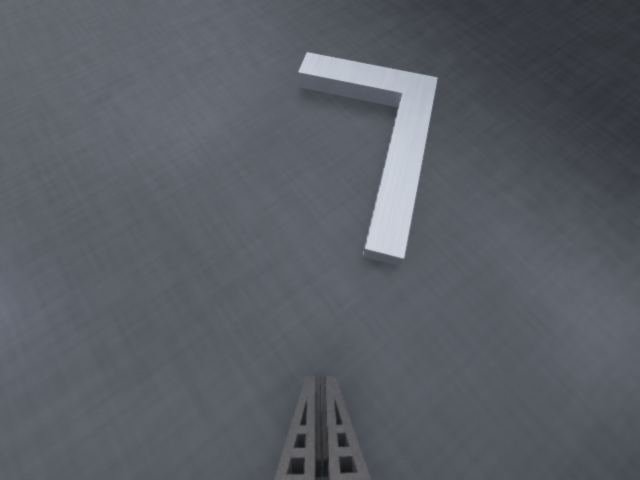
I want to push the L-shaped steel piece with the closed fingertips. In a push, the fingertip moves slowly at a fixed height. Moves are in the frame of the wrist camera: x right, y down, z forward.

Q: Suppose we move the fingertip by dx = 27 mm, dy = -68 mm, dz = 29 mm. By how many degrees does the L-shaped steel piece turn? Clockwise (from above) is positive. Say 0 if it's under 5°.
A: 0
